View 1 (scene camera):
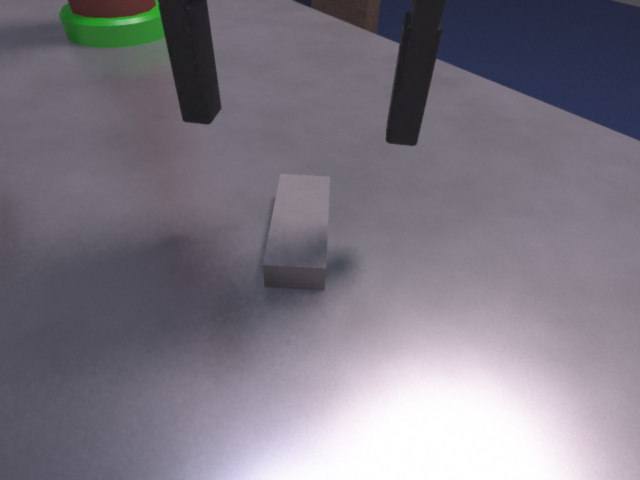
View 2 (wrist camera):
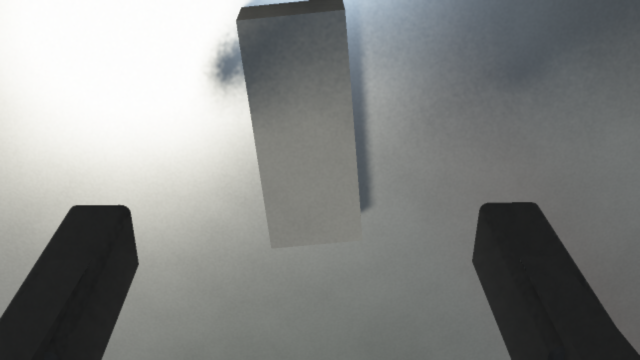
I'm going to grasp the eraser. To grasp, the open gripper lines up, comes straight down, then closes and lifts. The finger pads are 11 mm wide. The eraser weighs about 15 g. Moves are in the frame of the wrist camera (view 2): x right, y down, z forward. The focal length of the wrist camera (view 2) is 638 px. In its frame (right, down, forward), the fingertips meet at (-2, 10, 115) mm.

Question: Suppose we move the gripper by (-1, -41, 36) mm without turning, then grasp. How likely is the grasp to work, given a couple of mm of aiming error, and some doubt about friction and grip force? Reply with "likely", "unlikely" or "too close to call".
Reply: likely

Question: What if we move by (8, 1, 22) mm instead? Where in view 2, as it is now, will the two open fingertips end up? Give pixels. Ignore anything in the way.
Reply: (204, 230) and (489, 228)

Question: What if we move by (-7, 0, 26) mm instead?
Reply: (135, 226) and (413, 224)
